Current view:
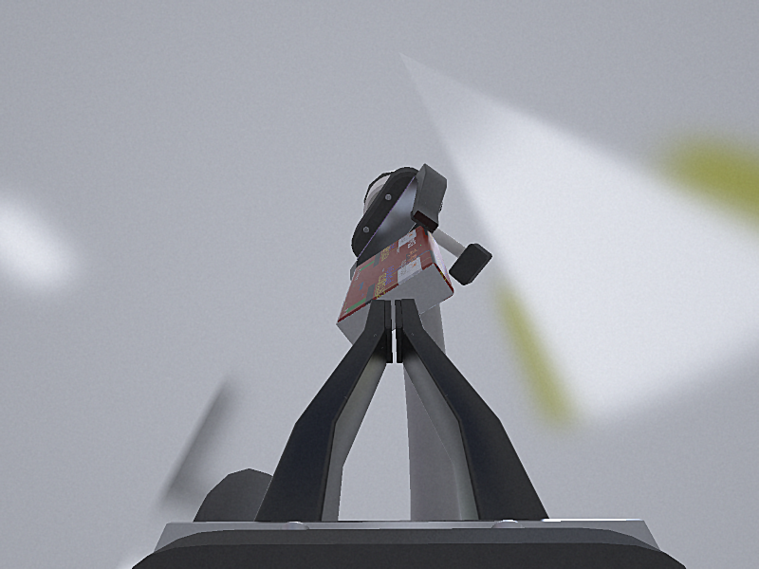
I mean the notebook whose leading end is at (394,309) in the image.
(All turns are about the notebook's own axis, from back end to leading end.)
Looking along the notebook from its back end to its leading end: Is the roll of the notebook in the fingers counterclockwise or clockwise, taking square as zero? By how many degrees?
21° counterclockwise
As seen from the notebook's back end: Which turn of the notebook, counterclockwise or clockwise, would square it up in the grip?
Clockwise
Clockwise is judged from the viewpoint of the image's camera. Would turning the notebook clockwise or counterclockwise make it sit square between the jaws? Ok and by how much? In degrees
21° counterclockwise
